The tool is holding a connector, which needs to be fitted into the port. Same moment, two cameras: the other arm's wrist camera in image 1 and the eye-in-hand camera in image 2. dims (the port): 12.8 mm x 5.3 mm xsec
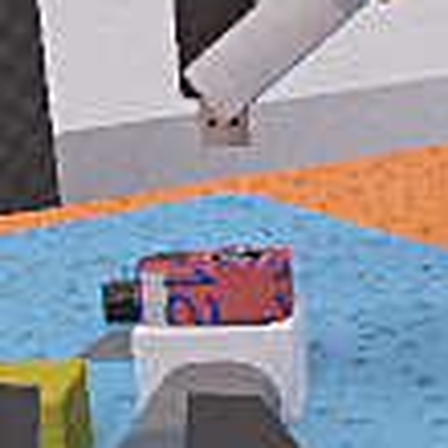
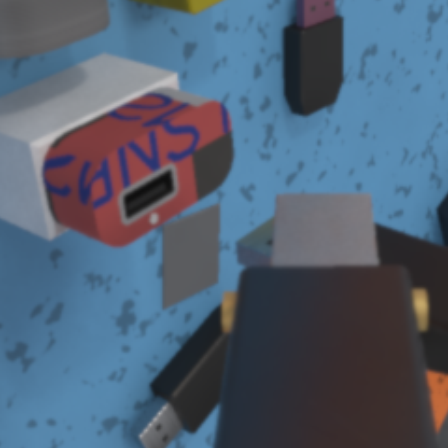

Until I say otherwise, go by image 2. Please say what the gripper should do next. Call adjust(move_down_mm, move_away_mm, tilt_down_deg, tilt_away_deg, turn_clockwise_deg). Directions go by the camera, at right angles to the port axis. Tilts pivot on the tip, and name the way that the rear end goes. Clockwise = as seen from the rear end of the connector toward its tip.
adjust(-0.2, -0.2, 0, 0, 0)
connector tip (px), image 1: [227, 145]
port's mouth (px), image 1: [236, 256]
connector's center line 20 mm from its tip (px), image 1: [220, 60]
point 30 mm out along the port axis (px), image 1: [225, 132]
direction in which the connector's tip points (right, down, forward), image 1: [0.09, 0.98, 0.19]
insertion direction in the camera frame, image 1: [0.09, 0.98, 0.18]
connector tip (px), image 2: [258, 236]
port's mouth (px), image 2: [149, 193]
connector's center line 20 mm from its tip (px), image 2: [352, 273]
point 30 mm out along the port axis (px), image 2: [271, 240]
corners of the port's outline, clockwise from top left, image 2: [122, 195], [171, 167], [174, 191], [126, 220]
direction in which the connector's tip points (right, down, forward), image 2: [-0.79, -0.24, 0.56]
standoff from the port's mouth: 27.0 mm
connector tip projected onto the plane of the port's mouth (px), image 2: [149, 195]
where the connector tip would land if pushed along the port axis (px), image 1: [236, 256]
